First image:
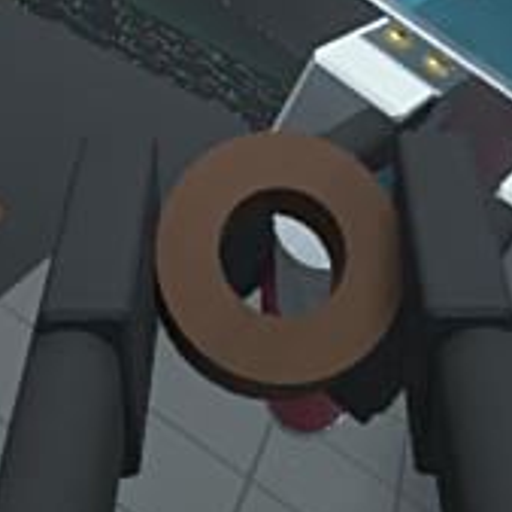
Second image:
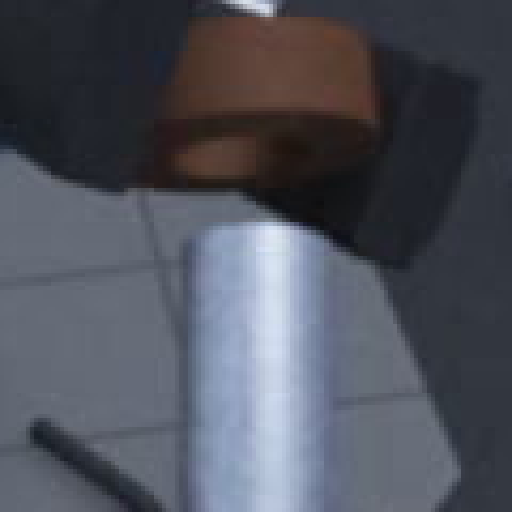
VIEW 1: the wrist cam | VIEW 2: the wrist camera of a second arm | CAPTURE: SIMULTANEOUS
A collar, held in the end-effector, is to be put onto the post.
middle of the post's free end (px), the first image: (325, 217)
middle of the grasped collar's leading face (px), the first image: (271, 274)
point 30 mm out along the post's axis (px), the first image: (339, 97)
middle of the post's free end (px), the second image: (256, 249)
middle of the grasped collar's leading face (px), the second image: (240, 157)
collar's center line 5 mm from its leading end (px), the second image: (234, 95)
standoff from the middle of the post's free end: 10.9 mm
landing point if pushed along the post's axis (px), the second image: (240, 292)
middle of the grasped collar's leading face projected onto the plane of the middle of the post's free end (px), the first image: (272, 305)
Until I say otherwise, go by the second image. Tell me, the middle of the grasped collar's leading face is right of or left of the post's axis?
left
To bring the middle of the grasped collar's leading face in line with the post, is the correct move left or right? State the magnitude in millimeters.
right, 1.2 mm
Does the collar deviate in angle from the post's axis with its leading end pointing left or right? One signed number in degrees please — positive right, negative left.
+5.6
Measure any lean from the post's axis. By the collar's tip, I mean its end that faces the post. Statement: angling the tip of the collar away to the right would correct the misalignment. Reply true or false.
false
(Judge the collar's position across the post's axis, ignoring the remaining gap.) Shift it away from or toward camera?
Toward
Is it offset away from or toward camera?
Away
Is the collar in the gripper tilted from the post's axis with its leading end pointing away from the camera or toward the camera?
away
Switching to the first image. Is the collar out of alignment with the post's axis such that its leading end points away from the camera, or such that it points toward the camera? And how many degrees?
toward, 1.2°
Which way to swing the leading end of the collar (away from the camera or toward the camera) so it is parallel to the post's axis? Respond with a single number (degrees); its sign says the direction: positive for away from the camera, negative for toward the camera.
+1.2
